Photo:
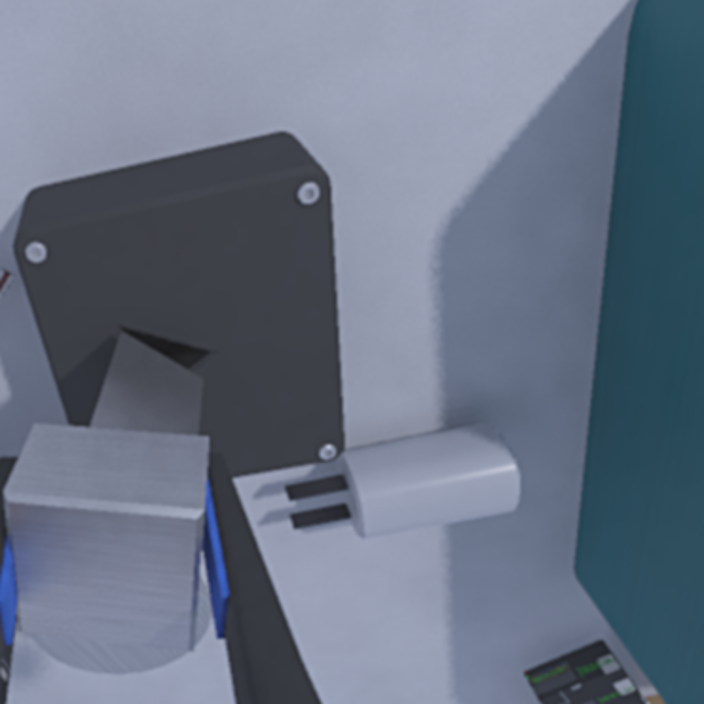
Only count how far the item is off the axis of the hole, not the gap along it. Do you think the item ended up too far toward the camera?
Yes
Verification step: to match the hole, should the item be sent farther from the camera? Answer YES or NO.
YES
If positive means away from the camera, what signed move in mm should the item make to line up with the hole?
+1.0 mm
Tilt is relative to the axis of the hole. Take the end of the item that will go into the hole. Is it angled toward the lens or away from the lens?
Away from the lens
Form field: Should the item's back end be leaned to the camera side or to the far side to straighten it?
The back end should be leaned 5° to the far side.
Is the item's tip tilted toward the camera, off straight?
No.
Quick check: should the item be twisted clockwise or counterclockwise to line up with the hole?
counterclockwise
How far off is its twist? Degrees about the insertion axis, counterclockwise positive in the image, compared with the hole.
-12
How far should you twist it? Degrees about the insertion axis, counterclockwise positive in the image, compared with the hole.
+12
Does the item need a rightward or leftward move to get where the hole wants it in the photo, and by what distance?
Rightward, 2.5 mm
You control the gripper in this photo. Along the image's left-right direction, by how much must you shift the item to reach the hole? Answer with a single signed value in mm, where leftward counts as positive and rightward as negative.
-2.5 mm
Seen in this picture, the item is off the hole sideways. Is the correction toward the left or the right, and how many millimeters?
Toward the right, 2.5 mm
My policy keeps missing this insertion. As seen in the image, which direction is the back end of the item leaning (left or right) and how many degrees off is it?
Left, 9 degrees
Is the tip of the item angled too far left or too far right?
Too far right
